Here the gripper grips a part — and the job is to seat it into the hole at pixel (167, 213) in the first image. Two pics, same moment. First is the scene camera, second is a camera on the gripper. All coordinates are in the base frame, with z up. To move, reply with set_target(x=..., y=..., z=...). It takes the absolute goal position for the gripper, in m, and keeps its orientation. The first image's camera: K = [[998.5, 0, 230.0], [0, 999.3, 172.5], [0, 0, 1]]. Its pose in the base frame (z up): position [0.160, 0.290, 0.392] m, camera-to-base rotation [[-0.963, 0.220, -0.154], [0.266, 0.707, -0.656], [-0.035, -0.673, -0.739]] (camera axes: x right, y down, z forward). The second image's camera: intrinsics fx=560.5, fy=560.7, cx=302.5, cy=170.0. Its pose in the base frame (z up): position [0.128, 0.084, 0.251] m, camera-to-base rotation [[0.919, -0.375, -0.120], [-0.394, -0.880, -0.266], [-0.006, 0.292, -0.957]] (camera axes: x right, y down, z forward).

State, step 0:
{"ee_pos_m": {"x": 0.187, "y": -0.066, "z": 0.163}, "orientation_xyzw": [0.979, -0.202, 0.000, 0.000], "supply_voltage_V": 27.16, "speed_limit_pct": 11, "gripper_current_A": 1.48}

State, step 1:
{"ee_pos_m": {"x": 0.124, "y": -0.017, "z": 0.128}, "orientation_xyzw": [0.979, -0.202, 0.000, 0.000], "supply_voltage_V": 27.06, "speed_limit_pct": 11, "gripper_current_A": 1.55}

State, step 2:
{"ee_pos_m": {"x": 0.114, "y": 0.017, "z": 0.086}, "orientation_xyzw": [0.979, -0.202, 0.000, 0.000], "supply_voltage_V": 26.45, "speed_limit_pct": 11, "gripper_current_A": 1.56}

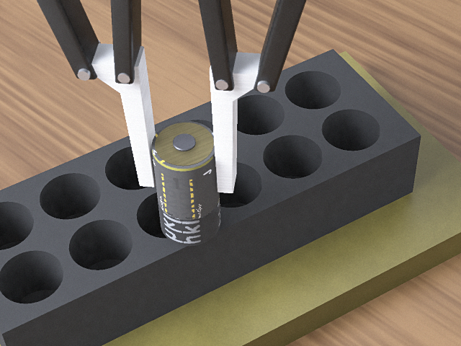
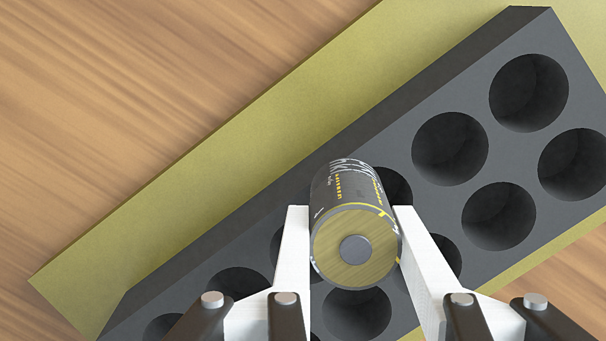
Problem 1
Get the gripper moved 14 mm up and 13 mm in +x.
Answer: set_target(x=0.127, y=0.017, z=0.100)
